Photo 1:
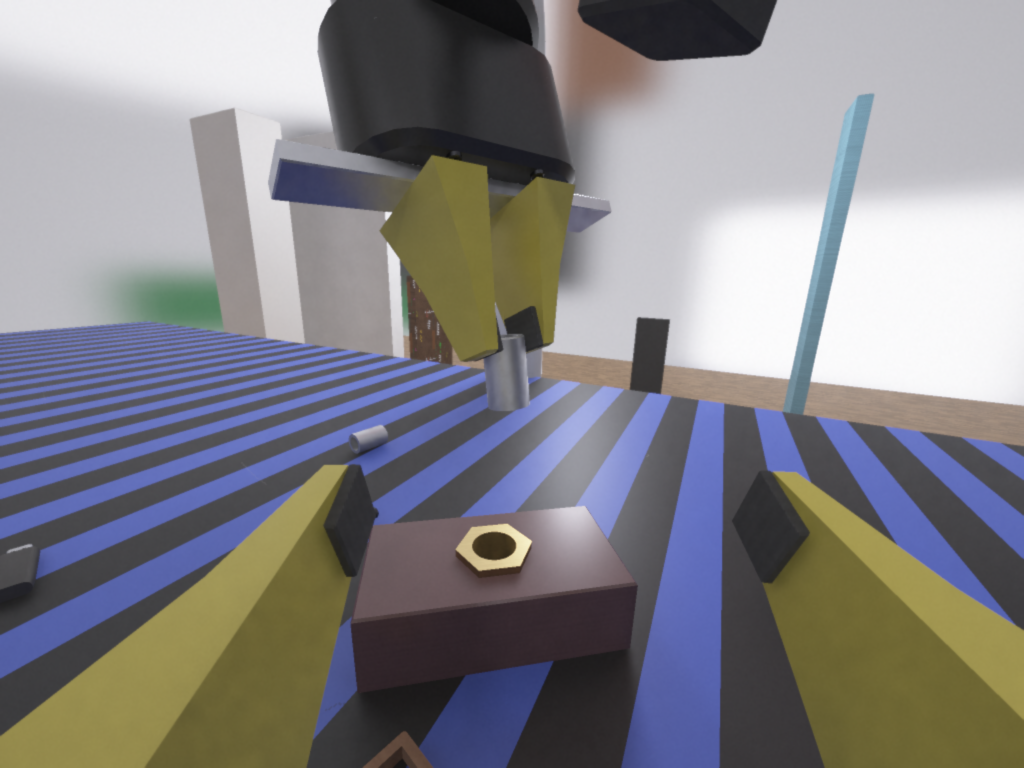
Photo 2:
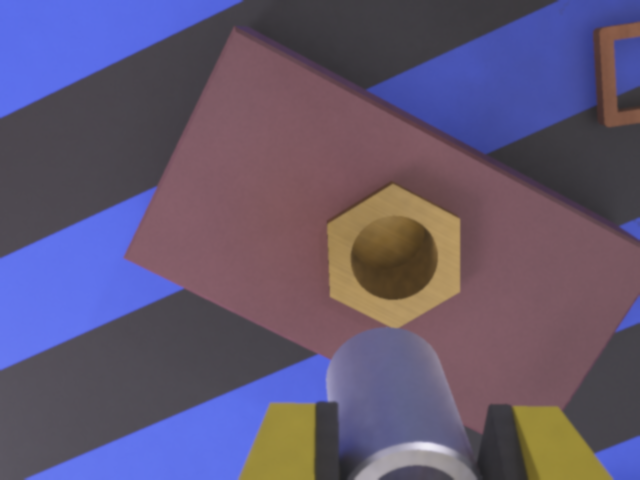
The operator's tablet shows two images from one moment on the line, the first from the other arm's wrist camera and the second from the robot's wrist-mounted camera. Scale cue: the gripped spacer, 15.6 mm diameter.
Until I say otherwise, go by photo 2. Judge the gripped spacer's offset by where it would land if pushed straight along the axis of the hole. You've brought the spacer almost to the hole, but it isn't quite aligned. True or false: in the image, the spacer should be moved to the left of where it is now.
False

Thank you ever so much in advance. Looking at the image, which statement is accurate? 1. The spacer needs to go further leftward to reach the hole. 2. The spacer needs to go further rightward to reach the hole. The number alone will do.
2

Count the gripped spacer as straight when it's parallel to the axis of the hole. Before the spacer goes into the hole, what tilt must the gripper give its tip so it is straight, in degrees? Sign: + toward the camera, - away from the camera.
-7°

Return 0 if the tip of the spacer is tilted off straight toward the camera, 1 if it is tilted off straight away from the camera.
0

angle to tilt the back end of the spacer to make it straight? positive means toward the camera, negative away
+7°
